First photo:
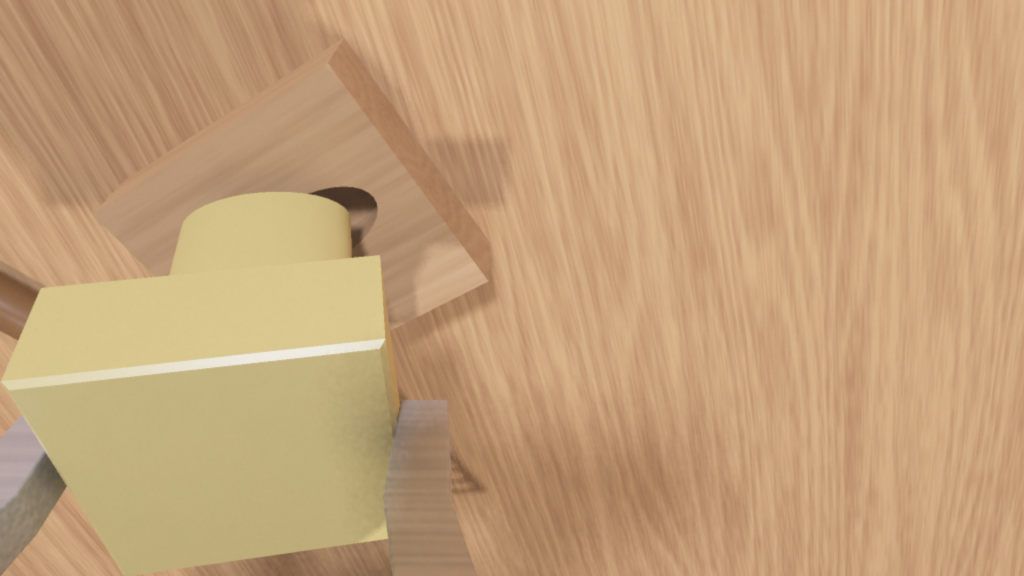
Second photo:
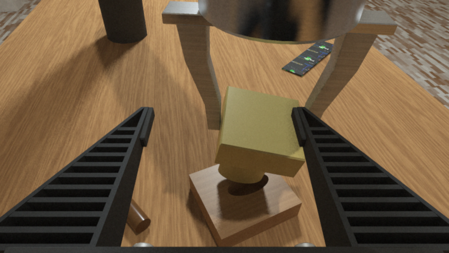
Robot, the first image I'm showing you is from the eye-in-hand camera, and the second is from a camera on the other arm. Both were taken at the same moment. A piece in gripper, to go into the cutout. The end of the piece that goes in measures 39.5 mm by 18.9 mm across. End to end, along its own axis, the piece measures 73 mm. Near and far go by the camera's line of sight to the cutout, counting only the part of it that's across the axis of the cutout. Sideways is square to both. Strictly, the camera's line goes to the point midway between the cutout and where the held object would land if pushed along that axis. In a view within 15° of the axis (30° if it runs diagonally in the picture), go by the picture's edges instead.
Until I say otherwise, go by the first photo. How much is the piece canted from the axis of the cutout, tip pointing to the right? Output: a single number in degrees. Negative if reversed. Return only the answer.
-12
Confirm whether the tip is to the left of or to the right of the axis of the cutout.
Left
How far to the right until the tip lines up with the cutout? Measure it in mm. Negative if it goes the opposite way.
10
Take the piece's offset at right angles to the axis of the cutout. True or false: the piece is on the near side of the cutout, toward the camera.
True
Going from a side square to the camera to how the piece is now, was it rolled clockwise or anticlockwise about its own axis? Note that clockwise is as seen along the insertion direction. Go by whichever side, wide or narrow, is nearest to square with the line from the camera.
Anticlockwise
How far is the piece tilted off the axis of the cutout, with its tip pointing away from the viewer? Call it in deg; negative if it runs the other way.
-2
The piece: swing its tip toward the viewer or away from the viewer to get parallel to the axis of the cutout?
Away
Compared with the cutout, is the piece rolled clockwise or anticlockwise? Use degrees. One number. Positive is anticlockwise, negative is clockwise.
-31
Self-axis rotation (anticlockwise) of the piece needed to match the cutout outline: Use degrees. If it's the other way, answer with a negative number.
31
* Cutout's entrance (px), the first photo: (310, 233)
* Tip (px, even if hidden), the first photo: (267, 222)
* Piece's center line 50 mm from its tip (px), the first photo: (250, 374)
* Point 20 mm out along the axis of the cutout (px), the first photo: (290, 276)
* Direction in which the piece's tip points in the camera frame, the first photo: [-0.17, -0.65, 0.74]
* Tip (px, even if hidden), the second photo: (239, 173)
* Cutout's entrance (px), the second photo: (248, 184)
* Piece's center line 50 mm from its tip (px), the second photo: (254, 139)
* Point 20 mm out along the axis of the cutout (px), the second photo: (250, 169)
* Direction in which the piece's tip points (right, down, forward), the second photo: [-0.17, 0.63, 0.76]
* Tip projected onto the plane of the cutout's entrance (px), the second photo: (239, 177)
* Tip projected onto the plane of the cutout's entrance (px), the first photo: (273, 211)
